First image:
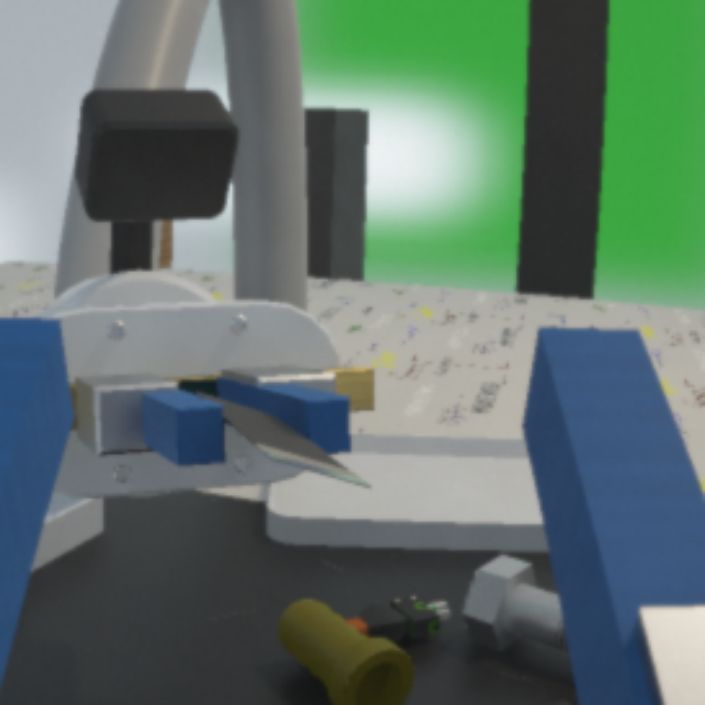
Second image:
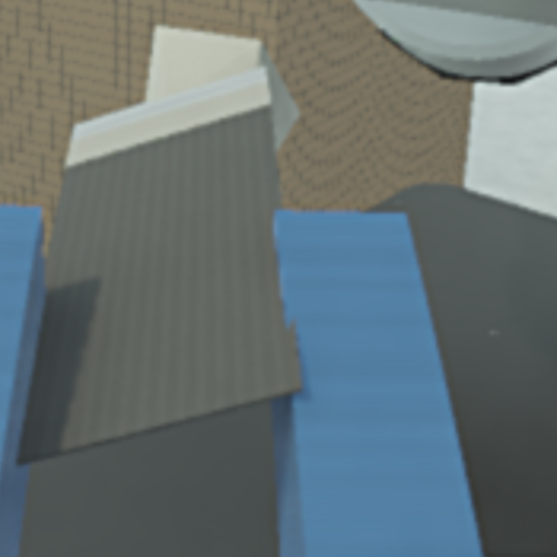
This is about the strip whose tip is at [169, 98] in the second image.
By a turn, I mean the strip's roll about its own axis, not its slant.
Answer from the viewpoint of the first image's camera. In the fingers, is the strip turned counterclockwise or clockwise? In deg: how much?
20 degrees clockwise
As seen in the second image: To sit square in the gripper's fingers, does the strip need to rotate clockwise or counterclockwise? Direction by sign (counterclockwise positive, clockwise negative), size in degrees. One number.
-20
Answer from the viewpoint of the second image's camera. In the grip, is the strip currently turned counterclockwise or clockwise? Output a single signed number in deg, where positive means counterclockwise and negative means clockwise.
20
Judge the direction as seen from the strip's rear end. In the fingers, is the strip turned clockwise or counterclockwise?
Counterclockwise
